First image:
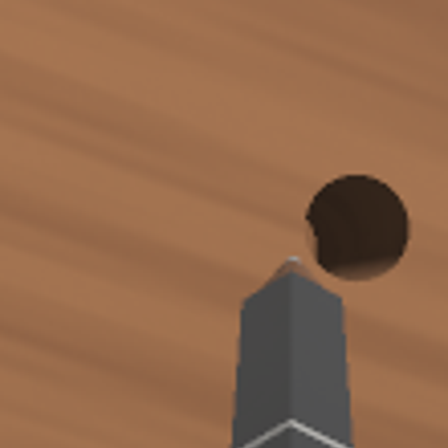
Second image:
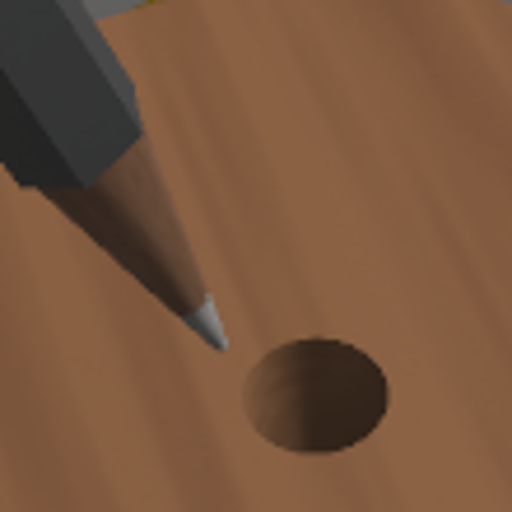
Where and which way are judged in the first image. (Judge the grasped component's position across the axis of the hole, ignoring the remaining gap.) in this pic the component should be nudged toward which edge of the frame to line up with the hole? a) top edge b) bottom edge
a
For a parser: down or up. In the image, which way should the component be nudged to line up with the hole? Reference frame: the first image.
up
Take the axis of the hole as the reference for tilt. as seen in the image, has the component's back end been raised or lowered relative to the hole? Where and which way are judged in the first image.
it's been lowered.
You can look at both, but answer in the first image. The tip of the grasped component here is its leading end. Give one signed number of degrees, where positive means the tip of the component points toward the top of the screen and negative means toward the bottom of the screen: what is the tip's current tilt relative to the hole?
16
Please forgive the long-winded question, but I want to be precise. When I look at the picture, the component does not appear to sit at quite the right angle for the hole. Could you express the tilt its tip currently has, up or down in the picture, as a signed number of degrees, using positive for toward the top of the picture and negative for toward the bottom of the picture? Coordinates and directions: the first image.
+16°
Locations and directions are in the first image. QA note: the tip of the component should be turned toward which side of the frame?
Left
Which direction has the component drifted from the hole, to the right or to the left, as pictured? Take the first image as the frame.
It has drifted to the left.
